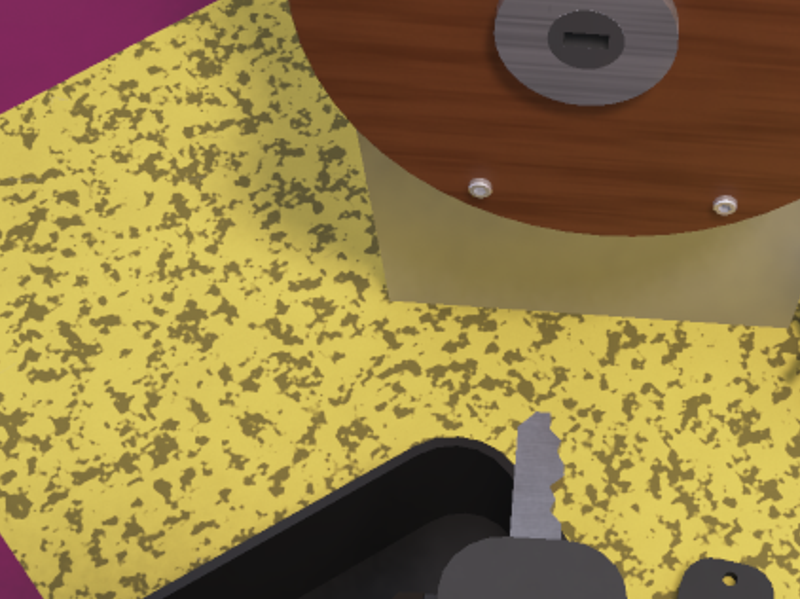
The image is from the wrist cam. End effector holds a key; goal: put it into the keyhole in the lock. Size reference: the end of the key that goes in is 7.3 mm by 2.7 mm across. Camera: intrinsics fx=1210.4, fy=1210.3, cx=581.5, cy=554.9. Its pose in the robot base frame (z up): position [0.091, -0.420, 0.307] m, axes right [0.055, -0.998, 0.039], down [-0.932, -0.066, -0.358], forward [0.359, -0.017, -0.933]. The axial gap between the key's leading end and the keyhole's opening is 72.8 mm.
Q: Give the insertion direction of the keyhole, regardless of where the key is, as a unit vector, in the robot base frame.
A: [1.00, 0.00, 0.00]
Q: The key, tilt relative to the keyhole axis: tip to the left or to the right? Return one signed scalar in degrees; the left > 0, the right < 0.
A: 1
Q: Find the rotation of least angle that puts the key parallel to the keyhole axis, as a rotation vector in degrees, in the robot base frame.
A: [0, -10, -1]
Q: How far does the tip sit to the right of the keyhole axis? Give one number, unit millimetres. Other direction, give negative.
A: -2
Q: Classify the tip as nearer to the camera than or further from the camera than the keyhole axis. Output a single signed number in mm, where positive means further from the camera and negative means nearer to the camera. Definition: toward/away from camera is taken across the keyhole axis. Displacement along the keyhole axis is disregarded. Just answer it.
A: 0
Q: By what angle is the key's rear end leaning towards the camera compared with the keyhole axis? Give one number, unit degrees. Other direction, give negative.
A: 10
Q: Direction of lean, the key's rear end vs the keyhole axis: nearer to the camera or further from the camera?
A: Nearer
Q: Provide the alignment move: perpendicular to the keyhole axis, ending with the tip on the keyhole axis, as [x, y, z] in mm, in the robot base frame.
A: [0.0, -2.5, -0.3]
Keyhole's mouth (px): [586, 40]
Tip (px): [543, 417]
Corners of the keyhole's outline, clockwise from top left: [563, 31], [609, 35], [608, 49], [563, 45]
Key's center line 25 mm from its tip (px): [534, 561]
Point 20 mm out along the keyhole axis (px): [579, 134]
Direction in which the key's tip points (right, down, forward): [0.03, -0.85, 0.52]
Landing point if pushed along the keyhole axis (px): [571, 37]
